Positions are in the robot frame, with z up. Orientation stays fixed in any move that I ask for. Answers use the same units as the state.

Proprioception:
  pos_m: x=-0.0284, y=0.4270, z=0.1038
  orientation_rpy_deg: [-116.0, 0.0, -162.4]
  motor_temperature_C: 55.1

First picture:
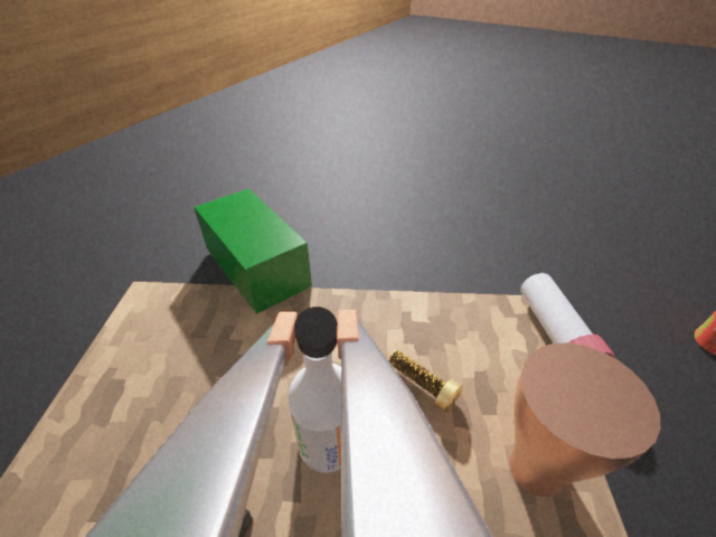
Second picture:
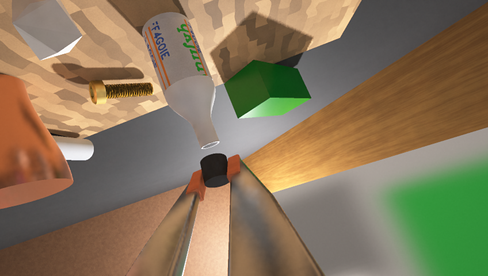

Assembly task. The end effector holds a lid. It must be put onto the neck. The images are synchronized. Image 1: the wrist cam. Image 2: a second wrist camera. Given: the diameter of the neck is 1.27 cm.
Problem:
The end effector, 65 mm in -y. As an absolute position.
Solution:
x=-0.0284, y=0.3620, z=0.1038
